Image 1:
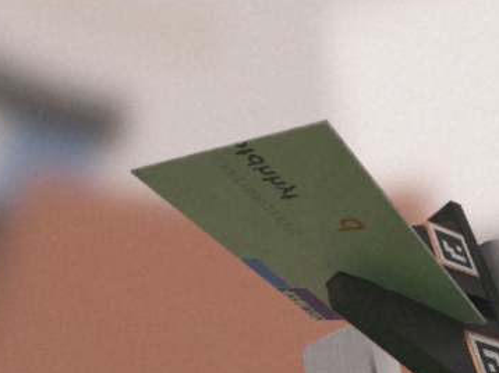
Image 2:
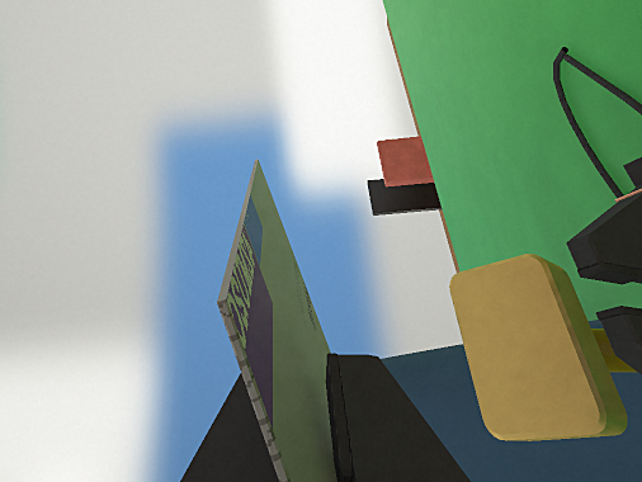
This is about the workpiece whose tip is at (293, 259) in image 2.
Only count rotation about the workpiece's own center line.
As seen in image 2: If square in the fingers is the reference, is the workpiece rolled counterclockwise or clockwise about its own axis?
counterclockwise
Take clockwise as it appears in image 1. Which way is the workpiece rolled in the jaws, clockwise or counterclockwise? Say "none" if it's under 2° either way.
clockwise
